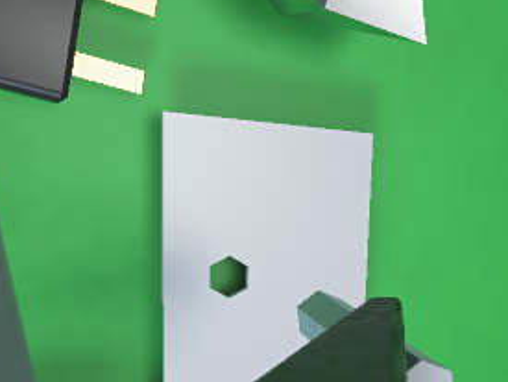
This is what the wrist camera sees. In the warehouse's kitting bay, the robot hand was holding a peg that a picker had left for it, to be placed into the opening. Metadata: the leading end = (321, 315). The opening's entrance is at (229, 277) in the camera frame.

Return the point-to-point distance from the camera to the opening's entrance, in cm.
27.6 cm

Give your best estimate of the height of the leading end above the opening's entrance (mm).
89 mm

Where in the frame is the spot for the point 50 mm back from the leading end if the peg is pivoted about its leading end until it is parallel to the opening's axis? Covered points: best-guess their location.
(415, 368)

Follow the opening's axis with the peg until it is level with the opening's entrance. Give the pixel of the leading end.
(227, 262)

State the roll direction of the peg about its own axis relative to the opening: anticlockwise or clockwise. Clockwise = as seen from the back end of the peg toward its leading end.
Anticlockwise

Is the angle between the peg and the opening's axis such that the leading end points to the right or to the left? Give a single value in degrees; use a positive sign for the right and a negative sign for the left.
3

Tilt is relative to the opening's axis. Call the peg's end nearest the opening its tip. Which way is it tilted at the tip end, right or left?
right

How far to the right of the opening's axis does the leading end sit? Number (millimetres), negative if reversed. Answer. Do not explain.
0

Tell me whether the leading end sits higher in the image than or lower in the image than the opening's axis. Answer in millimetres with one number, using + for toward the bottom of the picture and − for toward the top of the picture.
-5
